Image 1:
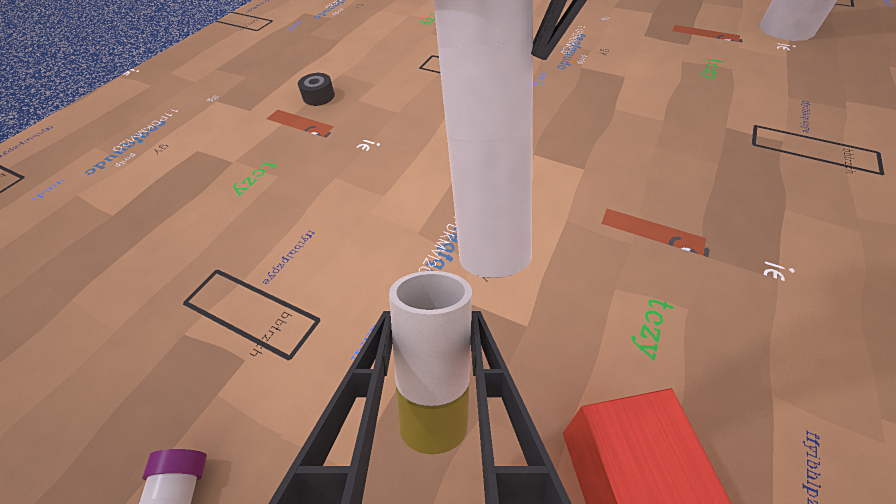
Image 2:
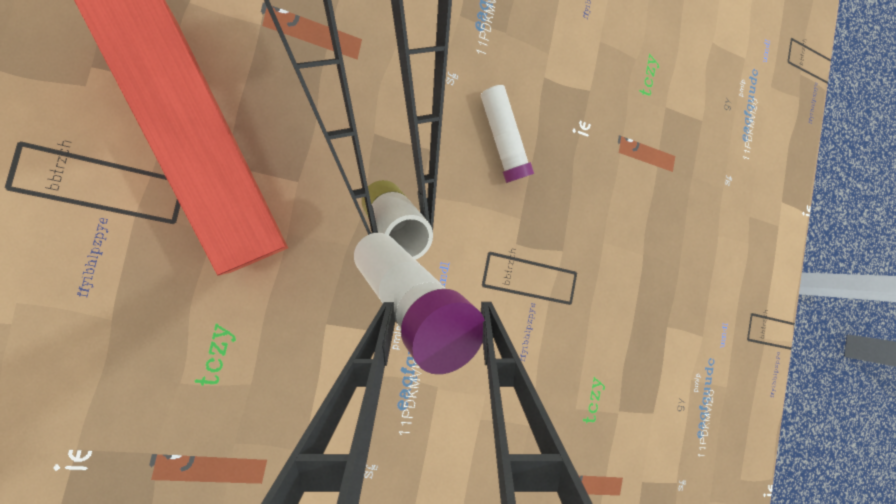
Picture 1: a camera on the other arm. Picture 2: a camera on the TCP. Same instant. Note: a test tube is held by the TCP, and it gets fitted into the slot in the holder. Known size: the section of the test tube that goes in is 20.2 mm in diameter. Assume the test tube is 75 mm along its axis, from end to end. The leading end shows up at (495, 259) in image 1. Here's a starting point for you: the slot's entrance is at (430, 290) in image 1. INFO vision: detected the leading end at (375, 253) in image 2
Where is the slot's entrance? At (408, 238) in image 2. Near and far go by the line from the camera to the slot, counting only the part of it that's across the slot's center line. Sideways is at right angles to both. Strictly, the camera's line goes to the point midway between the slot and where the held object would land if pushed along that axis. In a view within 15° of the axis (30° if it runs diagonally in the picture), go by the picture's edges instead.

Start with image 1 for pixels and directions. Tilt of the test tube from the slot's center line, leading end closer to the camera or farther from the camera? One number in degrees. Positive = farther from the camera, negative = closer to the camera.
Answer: 4.9

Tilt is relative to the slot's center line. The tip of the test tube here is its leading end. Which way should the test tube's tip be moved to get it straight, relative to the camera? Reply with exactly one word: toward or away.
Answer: toward

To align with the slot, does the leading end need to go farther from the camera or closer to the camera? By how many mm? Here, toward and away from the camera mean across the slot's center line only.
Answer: 2.7 mm farther

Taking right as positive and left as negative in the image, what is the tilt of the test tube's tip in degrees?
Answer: 5.5°

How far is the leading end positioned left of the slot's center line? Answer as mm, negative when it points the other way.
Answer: -18.8

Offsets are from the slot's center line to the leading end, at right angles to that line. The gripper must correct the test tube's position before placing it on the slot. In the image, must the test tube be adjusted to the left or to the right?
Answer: To the left
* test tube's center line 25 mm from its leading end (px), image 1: (491, 176)
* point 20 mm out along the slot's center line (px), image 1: (429, 229)
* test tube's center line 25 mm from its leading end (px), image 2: (394, 274)
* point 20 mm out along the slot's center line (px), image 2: (421, 257)
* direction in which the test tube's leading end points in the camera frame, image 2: [-0.44, -0.34, 0.83]
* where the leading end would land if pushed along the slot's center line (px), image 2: (370, 242)
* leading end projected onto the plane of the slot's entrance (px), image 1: (493, 296)

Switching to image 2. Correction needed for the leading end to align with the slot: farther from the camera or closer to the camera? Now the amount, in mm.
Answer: 9.0 mm farther
